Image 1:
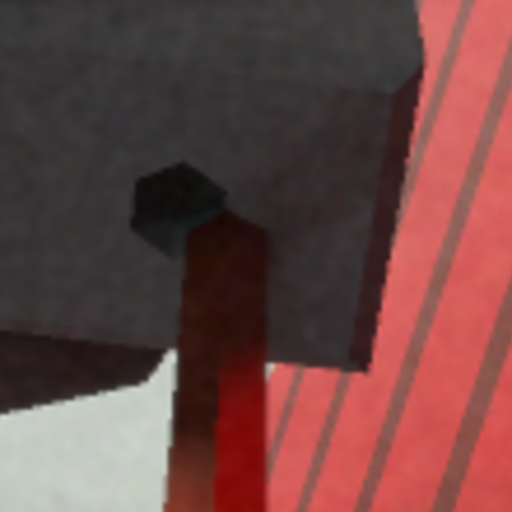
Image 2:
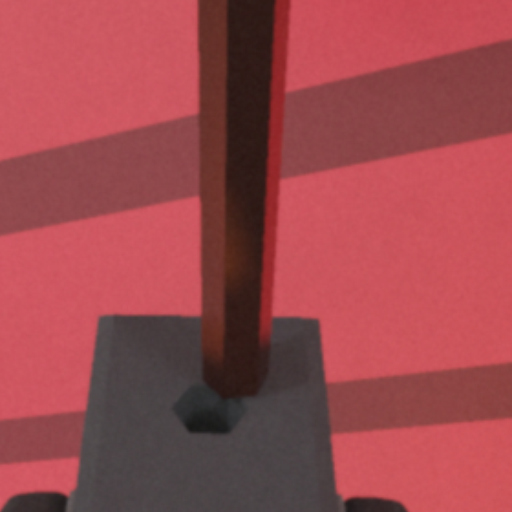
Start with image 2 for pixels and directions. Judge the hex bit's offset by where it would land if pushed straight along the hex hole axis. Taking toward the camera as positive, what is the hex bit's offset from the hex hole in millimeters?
-3.4 mm

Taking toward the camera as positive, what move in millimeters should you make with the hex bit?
3.4 mm

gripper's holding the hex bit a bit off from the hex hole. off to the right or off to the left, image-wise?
to the right

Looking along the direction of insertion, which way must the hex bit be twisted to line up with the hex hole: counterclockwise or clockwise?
clockwise

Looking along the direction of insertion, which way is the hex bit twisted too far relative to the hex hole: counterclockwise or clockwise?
counterclockwise
